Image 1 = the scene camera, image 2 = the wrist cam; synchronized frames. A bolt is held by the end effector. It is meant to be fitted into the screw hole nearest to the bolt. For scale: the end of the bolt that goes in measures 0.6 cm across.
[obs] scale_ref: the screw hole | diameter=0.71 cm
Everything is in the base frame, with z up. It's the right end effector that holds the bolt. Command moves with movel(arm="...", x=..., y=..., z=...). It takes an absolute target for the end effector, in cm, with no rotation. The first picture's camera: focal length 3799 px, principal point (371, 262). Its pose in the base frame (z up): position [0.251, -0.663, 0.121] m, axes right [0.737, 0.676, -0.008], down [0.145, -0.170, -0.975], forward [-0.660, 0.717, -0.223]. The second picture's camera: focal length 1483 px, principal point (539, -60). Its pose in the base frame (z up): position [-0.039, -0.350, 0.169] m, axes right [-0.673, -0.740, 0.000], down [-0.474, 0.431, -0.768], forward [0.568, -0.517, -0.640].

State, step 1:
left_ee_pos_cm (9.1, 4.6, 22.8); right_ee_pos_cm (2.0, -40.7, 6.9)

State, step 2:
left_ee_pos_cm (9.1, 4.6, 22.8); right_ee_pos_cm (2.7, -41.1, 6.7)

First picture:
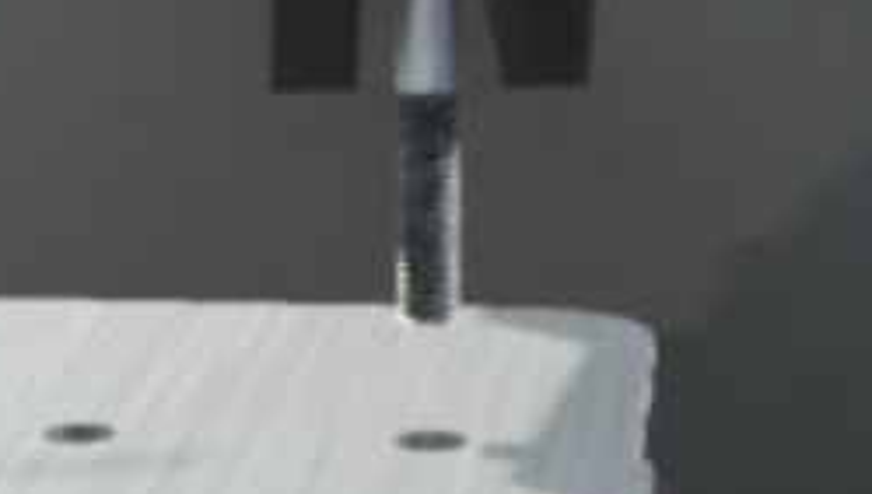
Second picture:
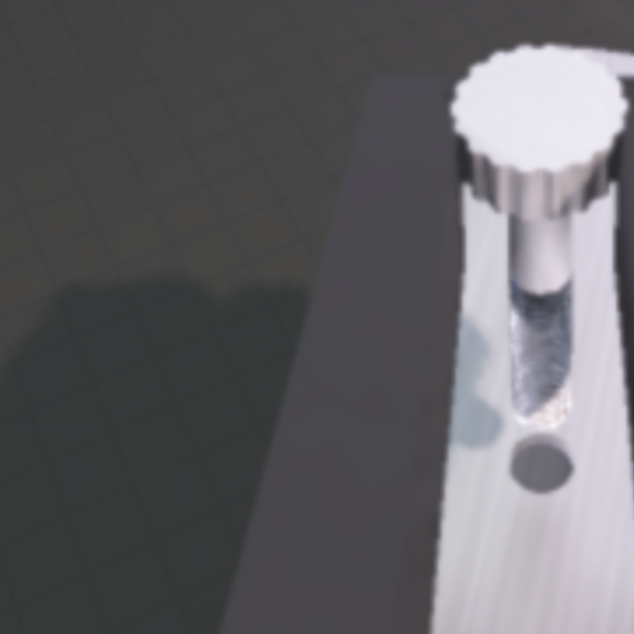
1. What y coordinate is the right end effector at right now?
-41.1
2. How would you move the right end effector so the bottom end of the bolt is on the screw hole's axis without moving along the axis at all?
movel(arm="right", x=2.7, y=-41.1, z=6.7)
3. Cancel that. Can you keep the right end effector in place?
movel(arm="right", x=2.7, y=-41.1, z=6.7)
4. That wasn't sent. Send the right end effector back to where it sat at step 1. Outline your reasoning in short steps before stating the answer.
Now at (2.7, -41.1, 6.7)
Move by (-0.7, 0.4, 0.2)
x: 2.7 - 0.7 = 2.0
y: -41.1 + 0.4 = -40.7
z: 6.7 + 0.2 = 6.9
=> movel(arm="right", x=2.0, y=-40.7, z=6.9)
